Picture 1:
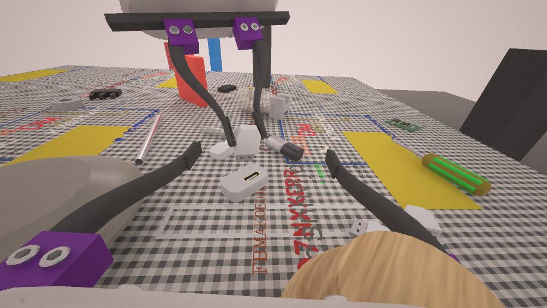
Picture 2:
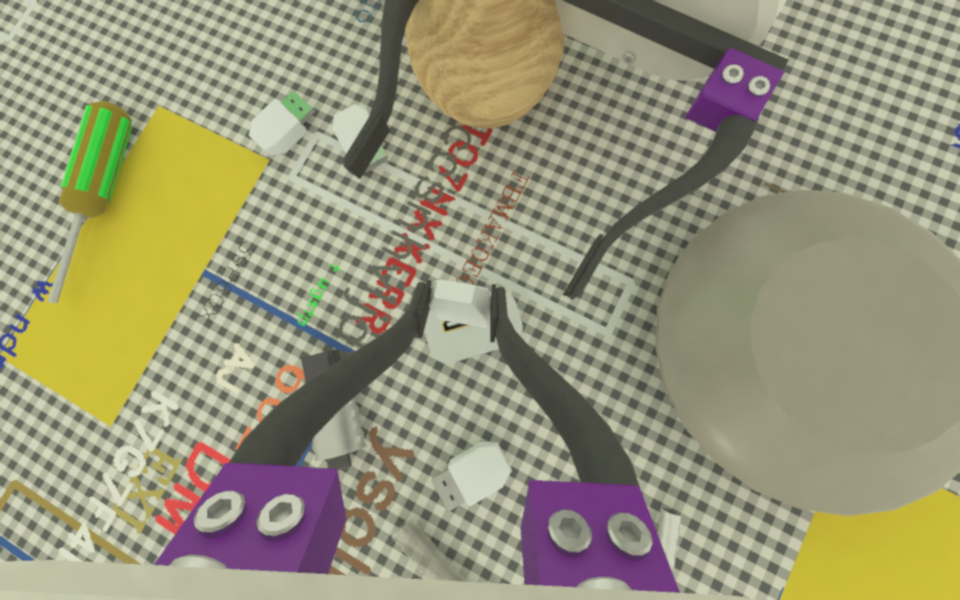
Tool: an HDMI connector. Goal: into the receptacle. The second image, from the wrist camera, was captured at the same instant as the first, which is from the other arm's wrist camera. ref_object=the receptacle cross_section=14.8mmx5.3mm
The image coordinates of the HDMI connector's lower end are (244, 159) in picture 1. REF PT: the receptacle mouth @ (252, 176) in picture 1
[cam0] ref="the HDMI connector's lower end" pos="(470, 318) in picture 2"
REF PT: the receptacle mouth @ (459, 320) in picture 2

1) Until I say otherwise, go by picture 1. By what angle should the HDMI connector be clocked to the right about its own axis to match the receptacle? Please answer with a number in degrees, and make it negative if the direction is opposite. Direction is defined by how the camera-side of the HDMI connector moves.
28
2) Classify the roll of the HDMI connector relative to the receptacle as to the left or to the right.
Left
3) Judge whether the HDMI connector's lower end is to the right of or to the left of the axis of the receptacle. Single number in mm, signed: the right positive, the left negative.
-6
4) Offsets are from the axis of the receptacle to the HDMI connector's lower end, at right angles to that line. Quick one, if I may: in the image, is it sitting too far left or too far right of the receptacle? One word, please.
left
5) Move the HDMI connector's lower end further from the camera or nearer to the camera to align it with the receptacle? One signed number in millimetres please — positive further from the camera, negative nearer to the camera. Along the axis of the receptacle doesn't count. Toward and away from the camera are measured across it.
2
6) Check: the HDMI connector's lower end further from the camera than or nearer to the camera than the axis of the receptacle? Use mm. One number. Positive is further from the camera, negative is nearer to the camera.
-2
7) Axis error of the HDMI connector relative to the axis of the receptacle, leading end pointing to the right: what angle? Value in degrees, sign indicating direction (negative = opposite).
-7
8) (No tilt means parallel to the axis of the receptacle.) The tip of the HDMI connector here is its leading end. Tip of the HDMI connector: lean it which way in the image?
Right
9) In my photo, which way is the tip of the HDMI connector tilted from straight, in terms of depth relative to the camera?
Away from the camera
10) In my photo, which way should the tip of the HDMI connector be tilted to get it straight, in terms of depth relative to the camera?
Toward the camera
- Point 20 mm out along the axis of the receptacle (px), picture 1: (251, 156)
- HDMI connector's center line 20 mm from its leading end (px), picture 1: (247, 139)
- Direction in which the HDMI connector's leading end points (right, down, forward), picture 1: [-0.19, 0.76, 0.62]
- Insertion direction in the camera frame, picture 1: [-0.05, 0.85, 0.53]
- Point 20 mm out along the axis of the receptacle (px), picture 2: (453, 316)
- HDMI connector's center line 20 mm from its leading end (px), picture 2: (460, 301)
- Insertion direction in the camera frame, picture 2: [0.06, 0.14, 0.99]
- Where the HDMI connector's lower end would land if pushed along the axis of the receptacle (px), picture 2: (474, 322)
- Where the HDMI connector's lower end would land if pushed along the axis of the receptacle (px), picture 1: (245, 178)
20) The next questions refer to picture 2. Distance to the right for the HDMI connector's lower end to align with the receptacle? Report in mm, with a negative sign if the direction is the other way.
-6
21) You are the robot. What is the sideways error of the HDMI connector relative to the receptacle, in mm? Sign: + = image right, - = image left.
+6 mm
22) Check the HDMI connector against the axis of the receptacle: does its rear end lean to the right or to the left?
Left
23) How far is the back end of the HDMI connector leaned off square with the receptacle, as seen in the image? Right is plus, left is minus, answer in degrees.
-4°
